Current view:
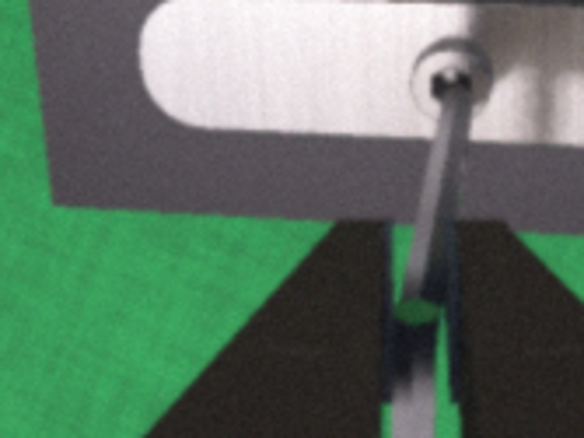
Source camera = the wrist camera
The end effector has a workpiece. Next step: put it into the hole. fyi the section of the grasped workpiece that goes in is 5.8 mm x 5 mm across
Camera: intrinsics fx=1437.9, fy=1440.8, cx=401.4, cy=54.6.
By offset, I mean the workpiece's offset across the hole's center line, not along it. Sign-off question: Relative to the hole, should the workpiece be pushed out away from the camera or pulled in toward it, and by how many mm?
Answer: In toward the camera, 1.8 mm
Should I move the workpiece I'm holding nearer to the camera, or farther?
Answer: I should move it nearer.
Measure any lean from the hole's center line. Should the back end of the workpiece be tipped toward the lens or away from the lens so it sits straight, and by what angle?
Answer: Away from the lens, 2.1°
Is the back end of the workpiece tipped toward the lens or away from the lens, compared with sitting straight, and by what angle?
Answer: Toward the lens, 2.1°
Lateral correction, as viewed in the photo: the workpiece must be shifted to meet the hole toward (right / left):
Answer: Left
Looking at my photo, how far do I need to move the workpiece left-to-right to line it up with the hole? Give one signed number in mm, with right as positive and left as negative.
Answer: -1.9 mm
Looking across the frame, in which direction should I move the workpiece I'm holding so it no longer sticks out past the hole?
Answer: To the left.
